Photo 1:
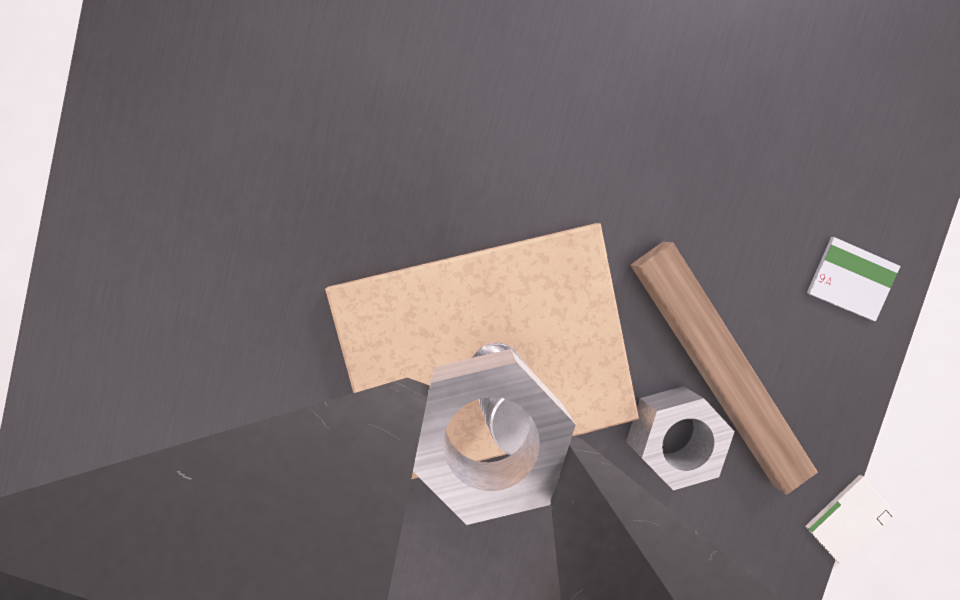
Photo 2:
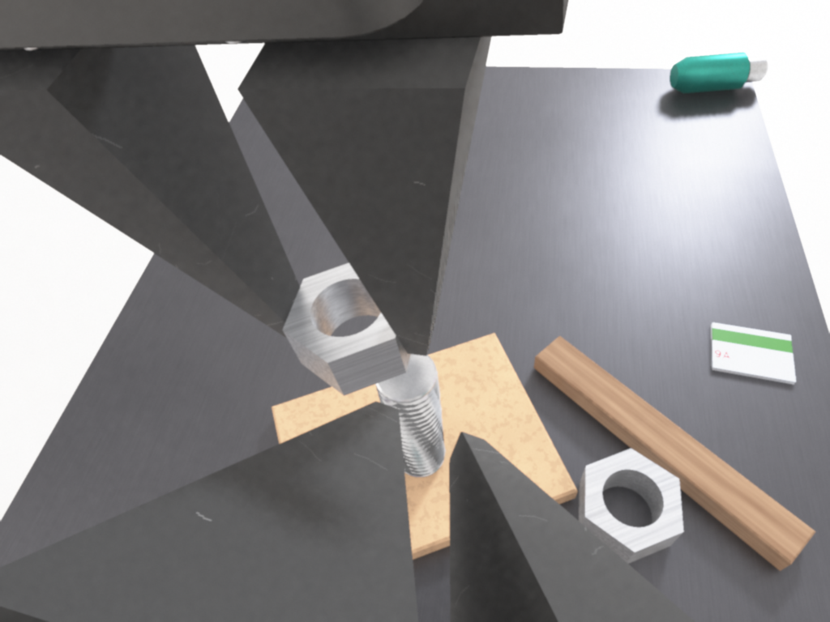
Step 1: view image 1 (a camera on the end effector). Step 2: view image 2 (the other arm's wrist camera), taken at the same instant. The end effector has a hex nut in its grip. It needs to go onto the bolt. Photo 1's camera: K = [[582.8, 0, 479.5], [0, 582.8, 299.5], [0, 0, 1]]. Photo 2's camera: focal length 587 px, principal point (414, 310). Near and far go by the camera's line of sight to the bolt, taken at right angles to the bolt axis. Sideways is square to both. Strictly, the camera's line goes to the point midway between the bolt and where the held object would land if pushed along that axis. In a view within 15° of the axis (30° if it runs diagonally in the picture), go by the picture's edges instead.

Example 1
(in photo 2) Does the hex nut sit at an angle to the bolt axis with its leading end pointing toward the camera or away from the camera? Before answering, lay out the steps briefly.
Leading end at (360, 342)
10 mm back along its center line: (352, 322)
If it were straight, that would be at (355, 322)
The difference has a component of 1.3 px away from the camera
At about 2.79 px/mm, that's 1.3 / 2.79 = 0.5 mm
Its rear end leans asin(0.5 / 10) = 3° that way, so its leading end points toward the camera
Answer: Toward
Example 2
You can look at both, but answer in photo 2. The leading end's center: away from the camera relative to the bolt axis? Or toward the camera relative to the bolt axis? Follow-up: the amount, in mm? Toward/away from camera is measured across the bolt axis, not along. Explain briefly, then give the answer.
Photo 2: leading end at (360, 342), bolt at (405, 373)
Photo 1: leading end at (487, 421), bolt at (526, 423)
Let g be the gap along the axis, d the offset away from photo 2's camera, and s the offset to the right in photo 2
s ≈ -11.0 mm
In photo 2 it looks 11.4 mm out along the axis: 0.52 g + 0.85 d + 0.05 s = 11.4
In photo 1 it looks -5.0 mm out along the axis: 0.37 g - 0.86 d + 0.34 s = -5.0
Solving: g = 12.1 mm, d = 6.7 mm
Answer: 6.7 mm away
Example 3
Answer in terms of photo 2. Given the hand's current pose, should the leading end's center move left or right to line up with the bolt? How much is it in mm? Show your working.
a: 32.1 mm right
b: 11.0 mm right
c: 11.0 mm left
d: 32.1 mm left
Leading end at (360, 342), bolt at (405, 373)
Gap along the axis ≈ 12.0 mm
Pushed straight on, it lands at (366, 363)
Its miss has a component of 35.4 px left
Scale that way ≈ 3.23 px/mm
Offset = 35.4 / 3.23 = 11.0 mm
Answer: b
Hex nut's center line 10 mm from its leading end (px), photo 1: (489, 434)
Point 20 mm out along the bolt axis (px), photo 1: (542, 452)
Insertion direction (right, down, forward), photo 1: [-0.11, -0.12, 0.99]
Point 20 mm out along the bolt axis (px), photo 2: (398, 336)
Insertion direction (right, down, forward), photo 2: [0.08, 0.60, 0.79]
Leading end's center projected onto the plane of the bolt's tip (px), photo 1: (482, 406)
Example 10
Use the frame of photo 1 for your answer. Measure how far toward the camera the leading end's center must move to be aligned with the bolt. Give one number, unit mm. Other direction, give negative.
-9.6
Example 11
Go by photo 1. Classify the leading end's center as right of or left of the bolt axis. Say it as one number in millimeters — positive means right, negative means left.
-8.5
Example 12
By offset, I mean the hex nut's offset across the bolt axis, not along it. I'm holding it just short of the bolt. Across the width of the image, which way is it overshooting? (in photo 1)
To the left.
